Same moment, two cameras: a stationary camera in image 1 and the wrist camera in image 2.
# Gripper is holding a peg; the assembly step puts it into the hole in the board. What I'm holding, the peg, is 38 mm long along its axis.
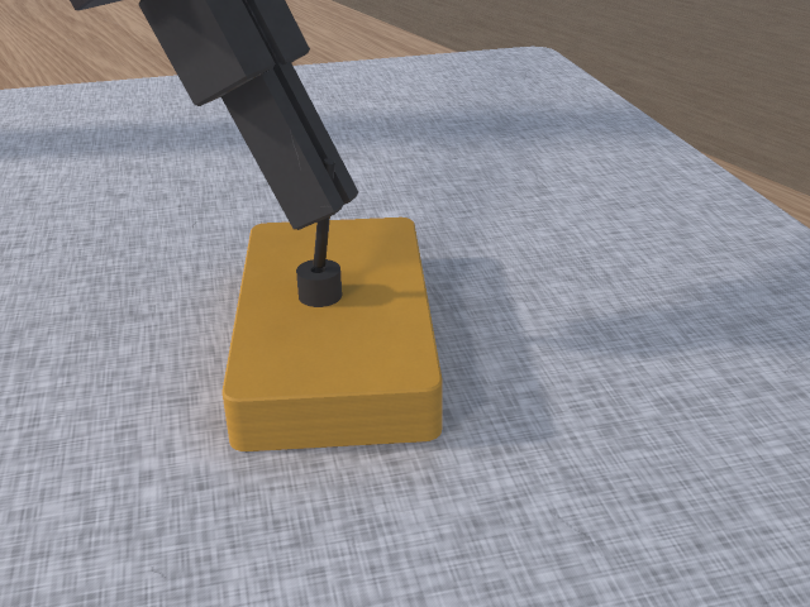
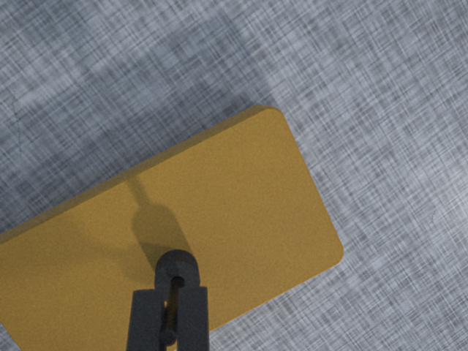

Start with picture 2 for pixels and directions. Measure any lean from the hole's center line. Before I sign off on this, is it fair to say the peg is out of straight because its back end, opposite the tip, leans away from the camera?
No
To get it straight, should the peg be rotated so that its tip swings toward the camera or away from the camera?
Toward the camera
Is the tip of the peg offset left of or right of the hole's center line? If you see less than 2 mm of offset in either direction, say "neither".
neither
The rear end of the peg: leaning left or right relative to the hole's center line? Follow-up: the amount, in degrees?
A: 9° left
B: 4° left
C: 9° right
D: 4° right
B
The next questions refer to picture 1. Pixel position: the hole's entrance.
[318, 269]
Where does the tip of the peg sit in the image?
[319, 265]
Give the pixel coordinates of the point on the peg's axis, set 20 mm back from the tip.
[324, 212]
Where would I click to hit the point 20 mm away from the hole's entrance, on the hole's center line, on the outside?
[314, 216]
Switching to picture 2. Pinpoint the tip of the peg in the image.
[177, 283]
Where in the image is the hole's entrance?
[177, 282]
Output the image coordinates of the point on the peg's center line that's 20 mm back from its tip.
[173, 308]
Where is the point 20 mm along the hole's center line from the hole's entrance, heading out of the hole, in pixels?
[178, 315]
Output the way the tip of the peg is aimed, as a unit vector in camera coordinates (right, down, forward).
[-0.07, -0.08, 0.99]
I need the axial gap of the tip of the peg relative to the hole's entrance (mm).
1.5
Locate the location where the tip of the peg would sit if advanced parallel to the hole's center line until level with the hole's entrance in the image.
[177, 281]
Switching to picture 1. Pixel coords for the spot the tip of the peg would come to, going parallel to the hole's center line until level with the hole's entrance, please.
[319, 269]
